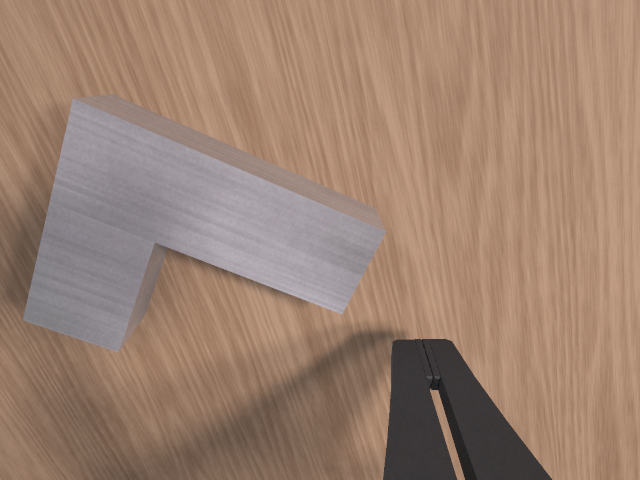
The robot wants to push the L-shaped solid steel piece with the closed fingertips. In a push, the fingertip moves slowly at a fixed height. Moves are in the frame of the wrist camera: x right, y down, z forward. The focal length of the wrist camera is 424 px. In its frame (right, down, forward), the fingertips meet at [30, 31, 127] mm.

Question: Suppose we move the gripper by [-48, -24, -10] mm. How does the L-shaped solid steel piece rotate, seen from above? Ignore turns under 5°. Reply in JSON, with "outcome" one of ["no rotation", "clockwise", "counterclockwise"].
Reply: {"outcome": "no rotation"}
